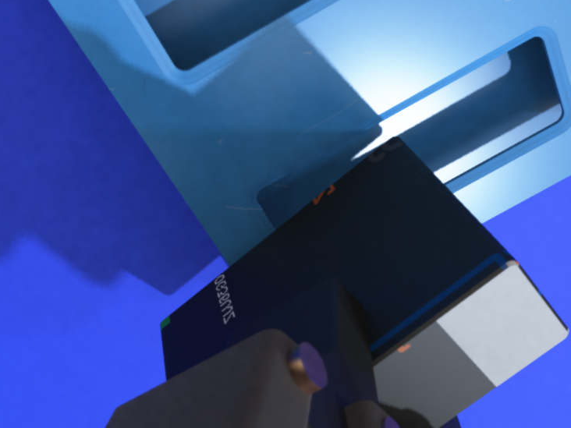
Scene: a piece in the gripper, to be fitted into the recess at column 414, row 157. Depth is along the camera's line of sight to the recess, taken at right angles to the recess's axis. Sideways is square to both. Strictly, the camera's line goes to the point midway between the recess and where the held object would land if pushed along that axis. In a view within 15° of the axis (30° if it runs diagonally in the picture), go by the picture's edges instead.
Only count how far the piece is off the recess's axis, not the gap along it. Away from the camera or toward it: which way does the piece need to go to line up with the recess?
toward
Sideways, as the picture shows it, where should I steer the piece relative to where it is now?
Further right
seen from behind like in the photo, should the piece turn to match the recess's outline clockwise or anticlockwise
clockwise
